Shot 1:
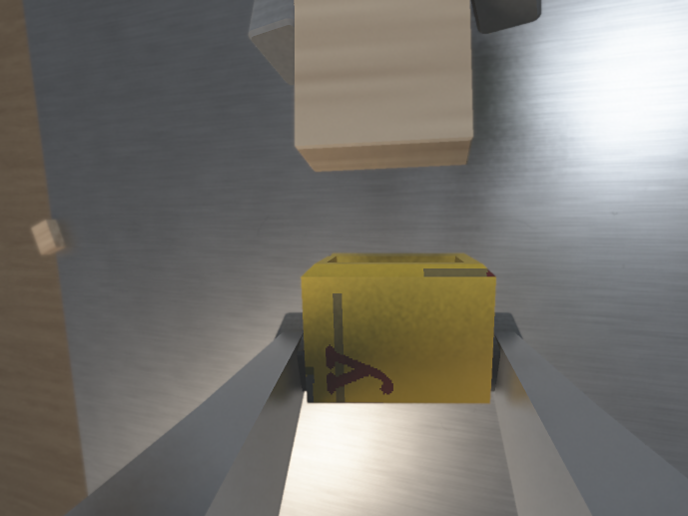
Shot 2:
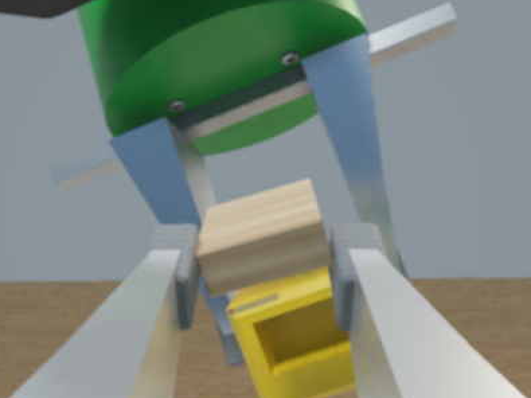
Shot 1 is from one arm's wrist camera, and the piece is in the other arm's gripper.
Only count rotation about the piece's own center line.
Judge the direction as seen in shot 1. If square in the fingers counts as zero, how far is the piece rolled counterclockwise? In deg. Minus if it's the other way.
-16.6
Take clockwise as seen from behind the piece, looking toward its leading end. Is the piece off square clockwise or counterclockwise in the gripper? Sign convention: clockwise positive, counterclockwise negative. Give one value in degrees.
-16.6
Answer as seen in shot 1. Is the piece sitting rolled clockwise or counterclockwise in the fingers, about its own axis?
clockwise
